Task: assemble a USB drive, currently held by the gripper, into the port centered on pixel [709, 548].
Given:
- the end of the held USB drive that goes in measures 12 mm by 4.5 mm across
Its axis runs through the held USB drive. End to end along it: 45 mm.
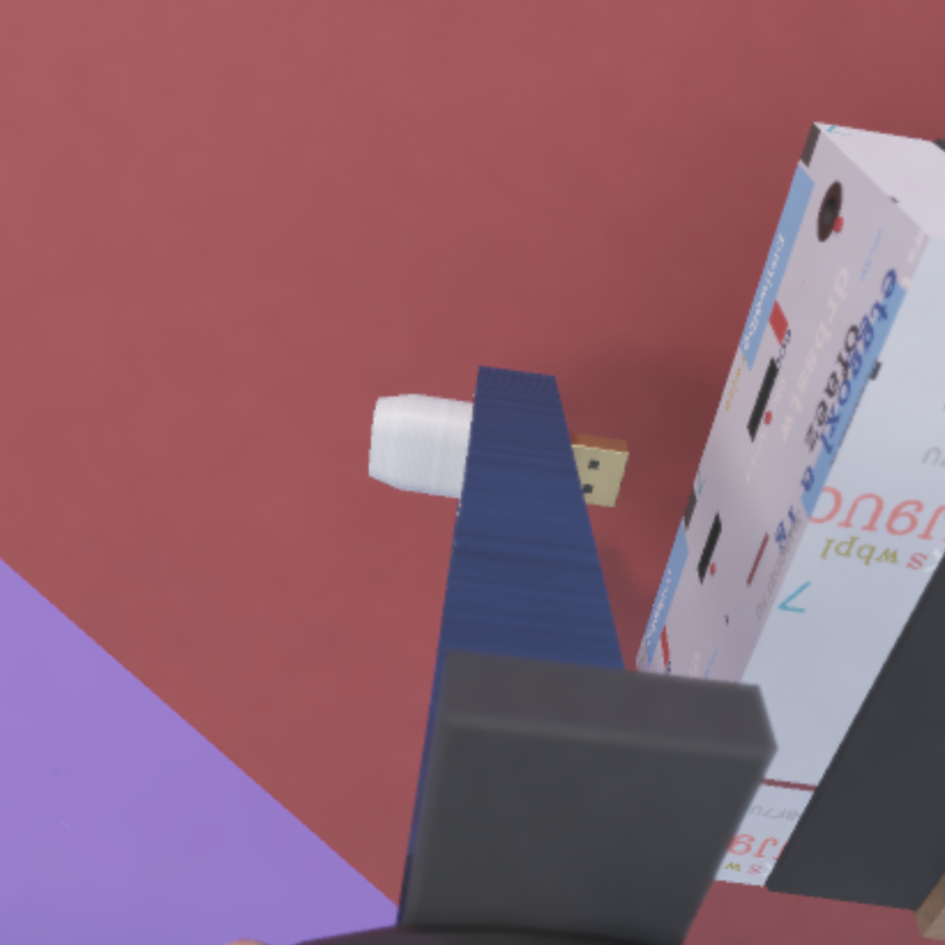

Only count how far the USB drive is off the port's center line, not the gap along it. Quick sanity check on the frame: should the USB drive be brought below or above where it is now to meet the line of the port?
Below
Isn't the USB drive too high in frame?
Yes
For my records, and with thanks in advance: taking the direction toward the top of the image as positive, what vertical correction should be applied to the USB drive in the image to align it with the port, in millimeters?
-10.4 mm
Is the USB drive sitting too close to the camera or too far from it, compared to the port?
Too far
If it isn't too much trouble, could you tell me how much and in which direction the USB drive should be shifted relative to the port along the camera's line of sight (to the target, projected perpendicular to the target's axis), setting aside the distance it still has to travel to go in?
14.3 mm toward the camera
